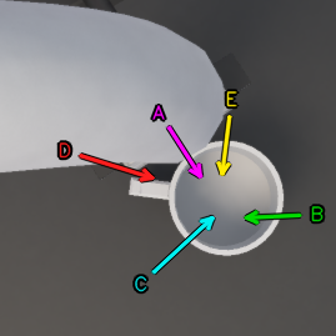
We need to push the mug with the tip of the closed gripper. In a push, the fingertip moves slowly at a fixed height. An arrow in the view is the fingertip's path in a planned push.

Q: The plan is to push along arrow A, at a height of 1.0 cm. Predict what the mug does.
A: It slides along with almost no turn.
